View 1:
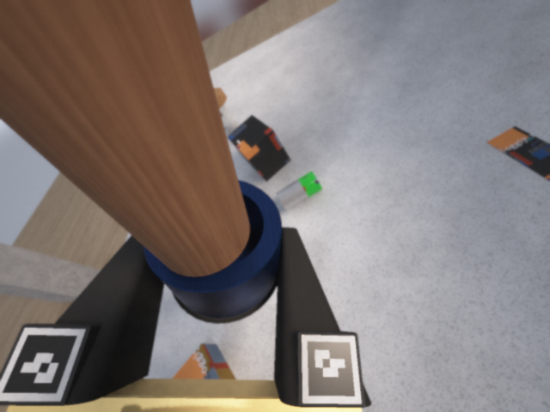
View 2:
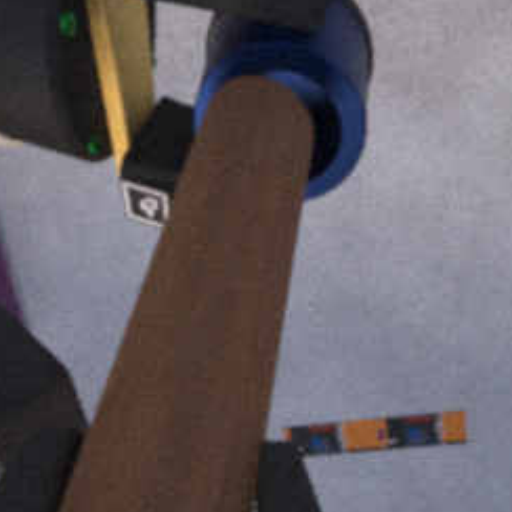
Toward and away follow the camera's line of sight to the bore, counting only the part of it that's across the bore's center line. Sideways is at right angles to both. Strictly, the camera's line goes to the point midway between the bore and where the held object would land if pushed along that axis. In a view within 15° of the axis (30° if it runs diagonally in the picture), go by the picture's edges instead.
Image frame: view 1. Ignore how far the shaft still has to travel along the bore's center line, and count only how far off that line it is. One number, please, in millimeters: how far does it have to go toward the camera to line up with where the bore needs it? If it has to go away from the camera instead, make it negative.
-4.2 mm

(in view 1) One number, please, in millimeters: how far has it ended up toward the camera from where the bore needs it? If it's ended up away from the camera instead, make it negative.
+4.2 mm

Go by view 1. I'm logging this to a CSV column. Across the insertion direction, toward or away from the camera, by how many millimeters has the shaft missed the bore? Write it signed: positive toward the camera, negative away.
4.2

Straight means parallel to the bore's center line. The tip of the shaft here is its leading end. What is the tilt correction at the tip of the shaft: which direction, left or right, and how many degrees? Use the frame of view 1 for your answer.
Left, 5°

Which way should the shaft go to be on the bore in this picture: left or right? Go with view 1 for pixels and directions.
right
